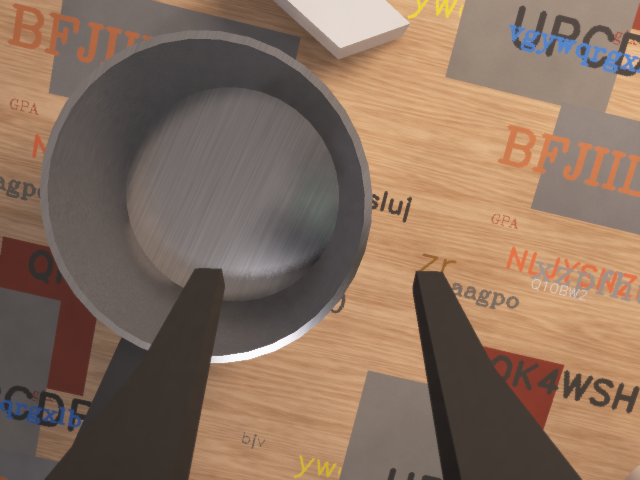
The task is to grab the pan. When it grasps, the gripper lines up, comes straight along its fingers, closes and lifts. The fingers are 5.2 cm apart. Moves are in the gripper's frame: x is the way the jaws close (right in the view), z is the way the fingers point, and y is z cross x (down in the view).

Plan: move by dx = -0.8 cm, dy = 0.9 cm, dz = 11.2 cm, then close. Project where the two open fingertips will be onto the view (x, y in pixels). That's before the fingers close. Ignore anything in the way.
(247, 109) and (361, 111)

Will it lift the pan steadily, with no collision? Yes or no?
No

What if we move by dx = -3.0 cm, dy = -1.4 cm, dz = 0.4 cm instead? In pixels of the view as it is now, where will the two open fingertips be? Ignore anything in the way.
(105, 227) and (305, 230)

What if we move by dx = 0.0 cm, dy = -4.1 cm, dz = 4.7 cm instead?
(230, 57) and (411, 59)
